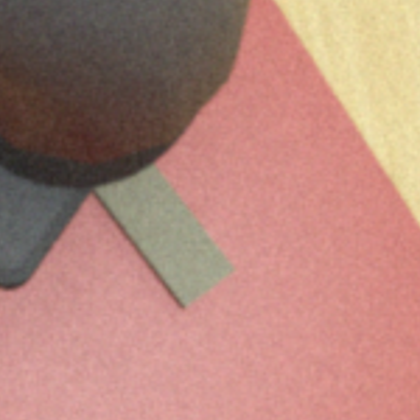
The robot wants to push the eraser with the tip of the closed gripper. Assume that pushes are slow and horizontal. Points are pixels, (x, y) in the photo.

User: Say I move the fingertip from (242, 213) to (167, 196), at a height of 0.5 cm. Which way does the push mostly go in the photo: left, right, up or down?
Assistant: left

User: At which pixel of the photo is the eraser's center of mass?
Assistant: (160, 227)

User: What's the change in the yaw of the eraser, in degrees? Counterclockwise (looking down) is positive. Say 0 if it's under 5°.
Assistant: 18
